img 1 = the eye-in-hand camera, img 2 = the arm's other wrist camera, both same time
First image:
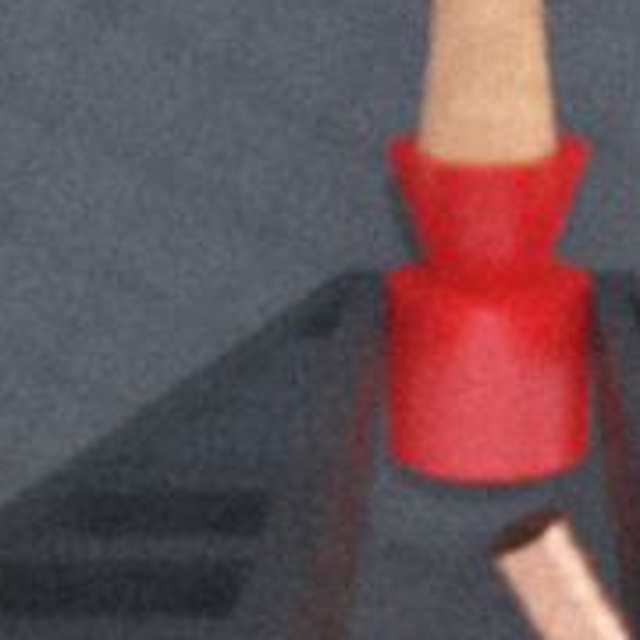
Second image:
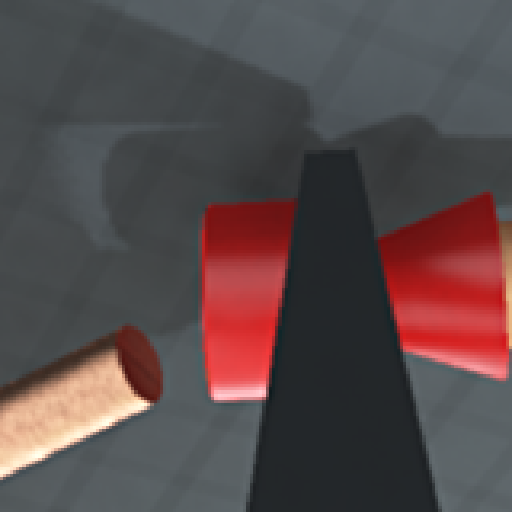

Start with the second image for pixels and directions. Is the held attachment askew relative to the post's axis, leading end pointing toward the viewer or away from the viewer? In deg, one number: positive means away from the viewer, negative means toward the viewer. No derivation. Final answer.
-19
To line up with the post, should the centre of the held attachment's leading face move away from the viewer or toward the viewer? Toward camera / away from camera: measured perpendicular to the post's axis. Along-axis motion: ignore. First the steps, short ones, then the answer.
The second image: leading end at (210, 300), post at (140, 363)
The first image: leading end at (487, 443), post at (524, 532)
Let g be the gap along the axis, d the offset away from the second image's camera, and s the offset downward in the second image
s ≈ -2.3 mm
In the second image it looks 7.9 mm out along the axis: 0.88 g + 0.48 d = 7.9
In the first image it looks 1.2 mm across the axis (right is positive): 0.8 d + 0.61 s = 1.2
Solving: g = 7.2 mm, d = 3.3 mm
So: toward
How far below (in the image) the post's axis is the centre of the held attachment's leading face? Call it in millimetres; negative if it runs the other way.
-2.3
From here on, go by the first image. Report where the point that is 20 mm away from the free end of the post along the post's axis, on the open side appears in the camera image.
(407, 335)
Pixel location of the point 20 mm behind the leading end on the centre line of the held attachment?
(487, 219)
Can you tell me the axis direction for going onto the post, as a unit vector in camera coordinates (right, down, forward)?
[0.49, 0.85, 0.20]
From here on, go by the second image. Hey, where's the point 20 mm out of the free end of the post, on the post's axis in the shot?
(328, 272)
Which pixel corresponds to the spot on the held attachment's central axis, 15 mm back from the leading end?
(374, 290)
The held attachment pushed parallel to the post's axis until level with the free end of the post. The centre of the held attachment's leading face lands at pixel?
(145, 332)
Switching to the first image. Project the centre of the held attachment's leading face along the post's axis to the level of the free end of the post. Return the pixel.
(527, 512)
